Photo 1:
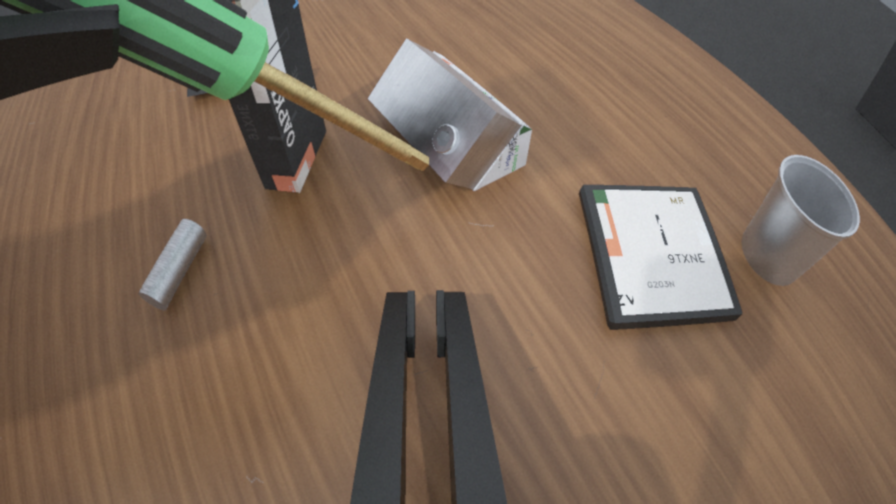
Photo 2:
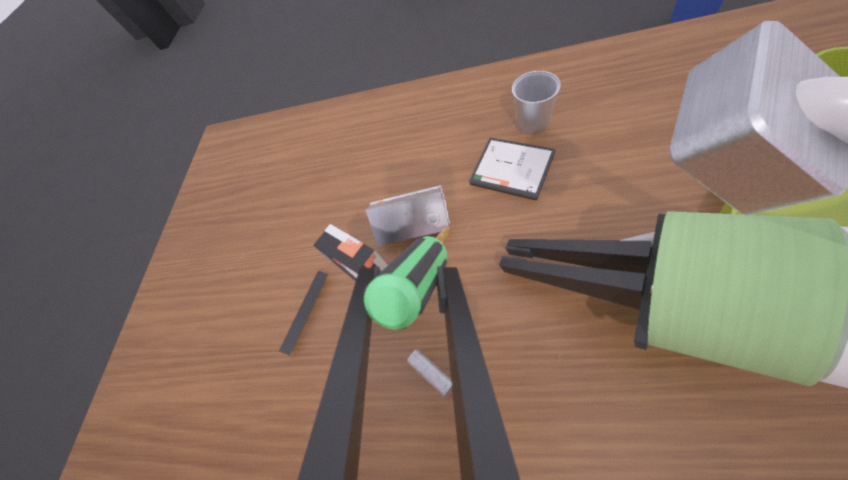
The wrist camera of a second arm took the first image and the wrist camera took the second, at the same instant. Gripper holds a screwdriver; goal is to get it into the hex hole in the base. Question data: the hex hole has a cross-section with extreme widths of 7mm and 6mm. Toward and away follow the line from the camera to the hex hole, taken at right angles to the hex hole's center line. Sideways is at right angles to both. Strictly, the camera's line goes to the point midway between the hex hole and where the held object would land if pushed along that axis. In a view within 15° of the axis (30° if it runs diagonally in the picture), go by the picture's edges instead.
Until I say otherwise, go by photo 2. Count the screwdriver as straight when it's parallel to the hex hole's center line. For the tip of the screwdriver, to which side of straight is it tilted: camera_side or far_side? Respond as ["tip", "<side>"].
["tip", "far_side"]

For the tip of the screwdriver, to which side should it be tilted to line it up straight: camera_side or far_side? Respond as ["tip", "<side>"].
["tip", "camera_side"]

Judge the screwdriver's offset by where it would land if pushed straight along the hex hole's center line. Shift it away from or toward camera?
Toward

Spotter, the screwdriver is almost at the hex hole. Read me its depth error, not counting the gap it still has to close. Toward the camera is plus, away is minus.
-4.7 mm

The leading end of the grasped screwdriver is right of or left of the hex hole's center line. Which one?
Right

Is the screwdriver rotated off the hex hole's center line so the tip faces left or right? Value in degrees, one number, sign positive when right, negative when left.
9
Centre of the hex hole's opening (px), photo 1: (443, 138)
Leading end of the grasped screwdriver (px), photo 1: (423, 163)
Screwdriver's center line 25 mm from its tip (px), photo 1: (376, 136)
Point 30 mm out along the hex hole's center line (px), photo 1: (389, 120)
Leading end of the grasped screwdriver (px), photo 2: (447, 230)
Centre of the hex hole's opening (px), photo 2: (432, 219)
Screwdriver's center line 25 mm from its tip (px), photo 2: (442, 236)
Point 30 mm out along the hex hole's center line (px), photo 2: (431, 230)
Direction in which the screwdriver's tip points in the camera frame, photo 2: [0.21, -0.21, 0.95]
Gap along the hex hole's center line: 13.9 mm
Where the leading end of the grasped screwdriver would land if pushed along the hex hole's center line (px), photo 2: (447, 225)
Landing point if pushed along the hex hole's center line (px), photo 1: (447, 170)
